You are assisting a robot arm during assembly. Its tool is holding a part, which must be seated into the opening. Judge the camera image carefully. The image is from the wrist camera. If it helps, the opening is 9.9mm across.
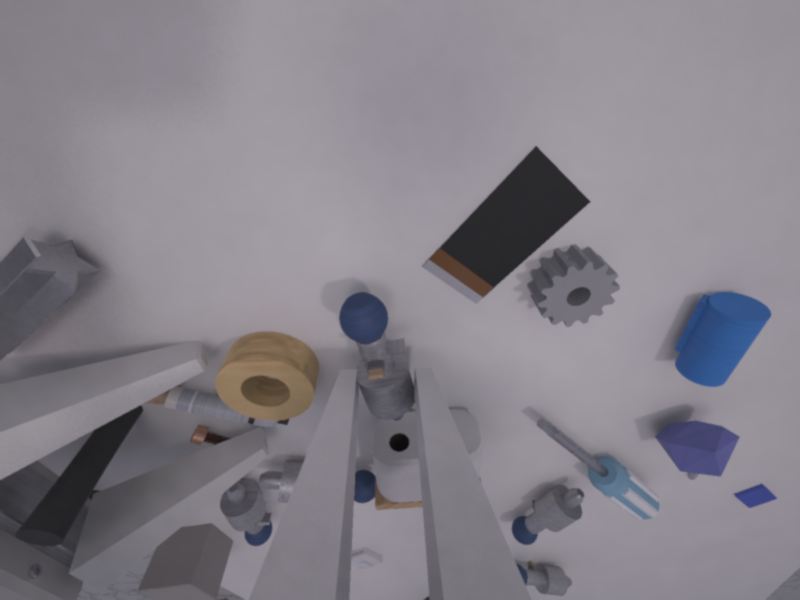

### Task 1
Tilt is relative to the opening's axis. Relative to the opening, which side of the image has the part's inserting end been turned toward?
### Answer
Right
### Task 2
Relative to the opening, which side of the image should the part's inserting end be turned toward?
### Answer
Left
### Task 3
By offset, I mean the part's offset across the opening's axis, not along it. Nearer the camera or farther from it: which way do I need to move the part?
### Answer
Nearer the camera.
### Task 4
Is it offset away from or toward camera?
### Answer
Away
